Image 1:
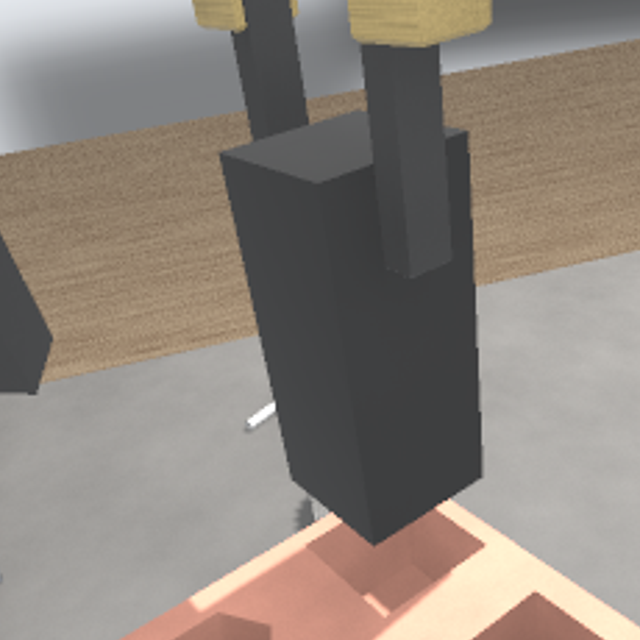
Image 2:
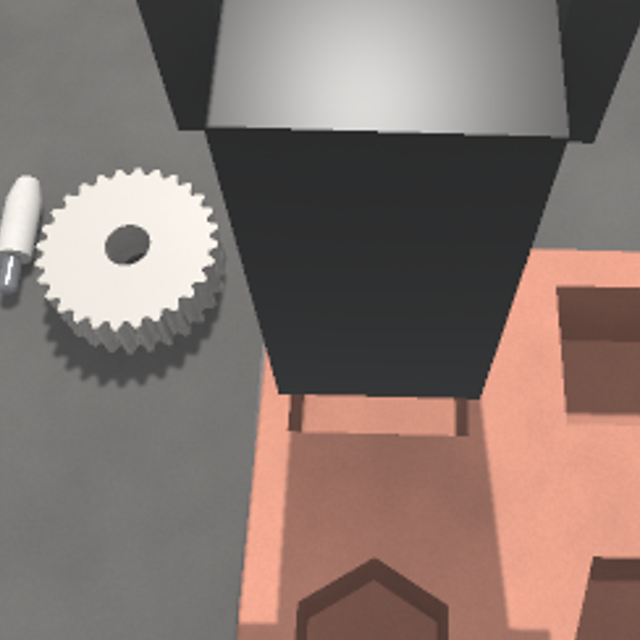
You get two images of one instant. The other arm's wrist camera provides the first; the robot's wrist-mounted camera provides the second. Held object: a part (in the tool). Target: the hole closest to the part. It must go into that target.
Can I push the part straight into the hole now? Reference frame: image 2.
Yes. It's lined up and straight, so slide it straight in.
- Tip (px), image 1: (385,478)
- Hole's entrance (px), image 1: (394,545)
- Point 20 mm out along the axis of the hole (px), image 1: (387,495)
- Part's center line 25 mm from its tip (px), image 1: (375,406)
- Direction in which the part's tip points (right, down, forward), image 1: [0.12, 0.82, 0.56]
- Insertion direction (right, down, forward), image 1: [0.12, 0.82, 0.56]
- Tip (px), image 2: (382,302)
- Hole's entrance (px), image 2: (380,346)
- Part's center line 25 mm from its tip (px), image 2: (383,250)
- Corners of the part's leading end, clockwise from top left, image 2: (294,216), (475,221), (480,399), (278,394)
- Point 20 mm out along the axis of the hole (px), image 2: (382,314)
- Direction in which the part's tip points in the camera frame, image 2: [-0.03, 0.53, 0.85]
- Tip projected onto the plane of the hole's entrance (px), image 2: (381,346)
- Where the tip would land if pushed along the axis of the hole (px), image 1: (394,545)
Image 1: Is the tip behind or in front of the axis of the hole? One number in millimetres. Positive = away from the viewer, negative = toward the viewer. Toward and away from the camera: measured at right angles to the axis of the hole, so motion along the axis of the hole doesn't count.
0.0
